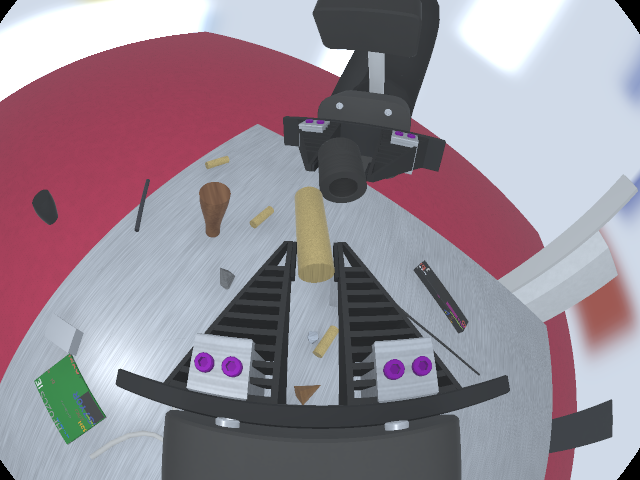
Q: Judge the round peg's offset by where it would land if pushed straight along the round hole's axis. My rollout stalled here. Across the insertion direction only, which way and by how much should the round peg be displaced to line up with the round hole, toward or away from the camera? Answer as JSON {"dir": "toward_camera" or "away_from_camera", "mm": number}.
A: {"dir": "toward_camera", "mm": 3}

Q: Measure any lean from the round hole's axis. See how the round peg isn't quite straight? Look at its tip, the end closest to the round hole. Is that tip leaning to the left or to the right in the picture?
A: Left

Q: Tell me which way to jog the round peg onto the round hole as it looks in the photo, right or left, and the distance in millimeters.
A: Right, 16 millimeters

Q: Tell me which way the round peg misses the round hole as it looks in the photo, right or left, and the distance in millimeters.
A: Left, 16 millimeters

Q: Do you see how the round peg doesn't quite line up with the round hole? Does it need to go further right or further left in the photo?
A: It needs to go further right.

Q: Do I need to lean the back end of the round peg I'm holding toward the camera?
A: No.

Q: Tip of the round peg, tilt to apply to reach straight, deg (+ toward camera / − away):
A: 10°

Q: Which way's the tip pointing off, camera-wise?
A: Away from the camera.
